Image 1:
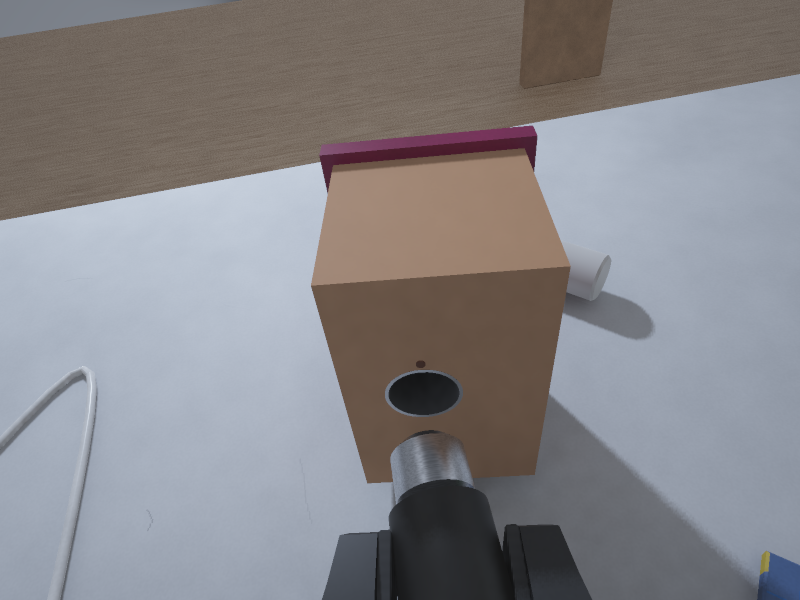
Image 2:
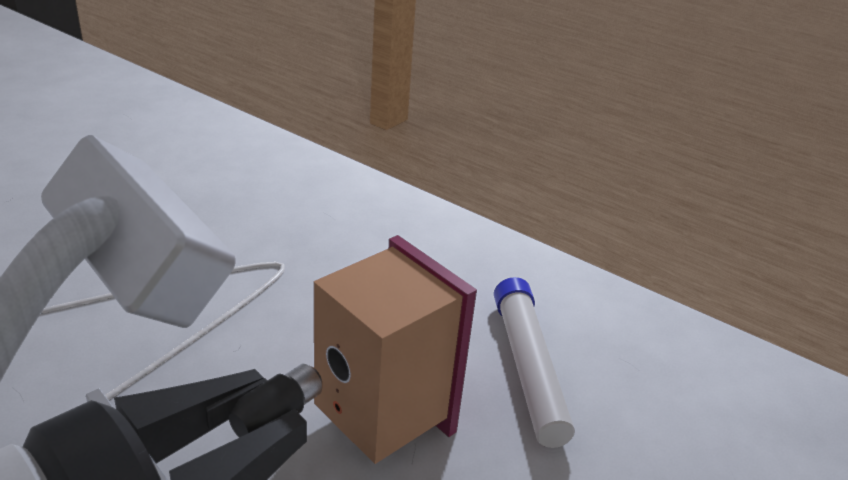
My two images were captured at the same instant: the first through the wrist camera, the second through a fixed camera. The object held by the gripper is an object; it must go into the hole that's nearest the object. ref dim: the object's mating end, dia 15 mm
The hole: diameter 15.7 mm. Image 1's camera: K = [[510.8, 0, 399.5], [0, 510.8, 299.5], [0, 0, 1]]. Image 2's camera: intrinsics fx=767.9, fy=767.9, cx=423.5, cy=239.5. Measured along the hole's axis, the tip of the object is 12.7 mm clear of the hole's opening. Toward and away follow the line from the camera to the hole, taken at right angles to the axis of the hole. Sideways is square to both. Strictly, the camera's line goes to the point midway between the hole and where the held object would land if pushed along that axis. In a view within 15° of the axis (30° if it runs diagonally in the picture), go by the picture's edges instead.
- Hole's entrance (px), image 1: (423, 394)
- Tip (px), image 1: (425, 445)
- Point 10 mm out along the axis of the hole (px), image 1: (425, 434)
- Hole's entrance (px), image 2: (338, 364)
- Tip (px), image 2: (313, 376)
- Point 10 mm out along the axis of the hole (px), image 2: (319, 374)
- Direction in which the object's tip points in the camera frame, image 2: [0.64, -0.38, 0.67]
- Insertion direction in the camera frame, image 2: [0.74, -0.33, 0.59]
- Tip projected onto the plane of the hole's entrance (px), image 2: (338, 364)
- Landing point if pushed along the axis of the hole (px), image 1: (423, 394)
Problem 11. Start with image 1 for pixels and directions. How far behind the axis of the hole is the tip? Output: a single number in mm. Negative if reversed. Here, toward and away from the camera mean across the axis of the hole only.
-0.2
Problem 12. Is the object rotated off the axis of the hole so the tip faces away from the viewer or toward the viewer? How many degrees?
Away, 1 degree
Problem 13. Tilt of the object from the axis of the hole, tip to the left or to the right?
Left
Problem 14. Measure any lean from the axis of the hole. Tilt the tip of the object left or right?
Right
